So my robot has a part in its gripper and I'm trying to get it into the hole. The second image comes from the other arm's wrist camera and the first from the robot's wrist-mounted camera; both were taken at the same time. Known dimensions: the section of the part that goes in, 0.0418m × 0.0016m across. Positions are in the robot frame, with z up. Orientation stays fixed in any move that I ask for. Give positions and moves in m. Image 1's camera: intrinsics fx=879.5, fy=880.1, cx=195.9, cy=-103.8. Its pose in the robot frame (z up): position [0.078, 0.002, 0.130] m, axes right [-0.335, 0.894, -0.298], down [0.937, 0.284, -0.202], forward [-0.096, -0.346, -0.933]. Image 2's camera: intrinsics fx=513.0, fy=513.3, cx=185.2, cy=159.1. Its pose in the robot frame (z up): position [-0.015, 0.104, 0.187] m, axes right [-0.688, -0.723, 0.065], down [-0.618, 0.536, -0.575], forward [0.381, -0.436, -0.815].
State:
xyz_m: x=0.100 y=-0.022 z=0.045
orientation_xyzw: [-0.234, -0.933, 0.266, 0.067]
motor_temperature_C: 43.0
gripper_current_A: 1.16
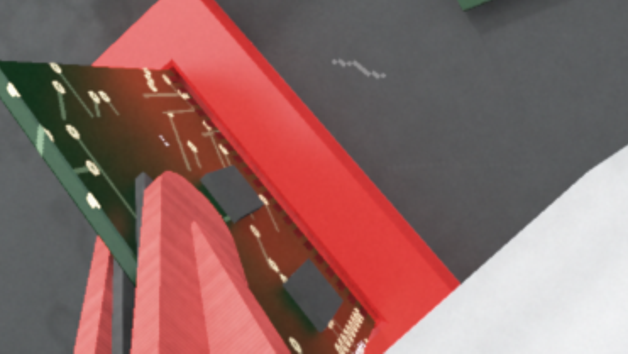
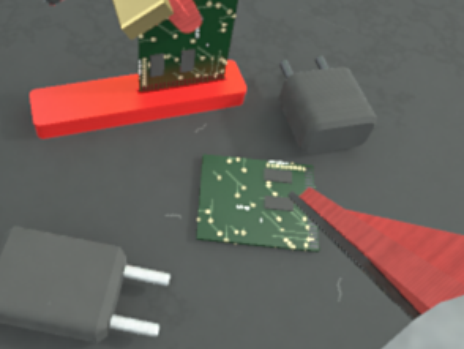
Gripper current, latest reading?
1.16 A
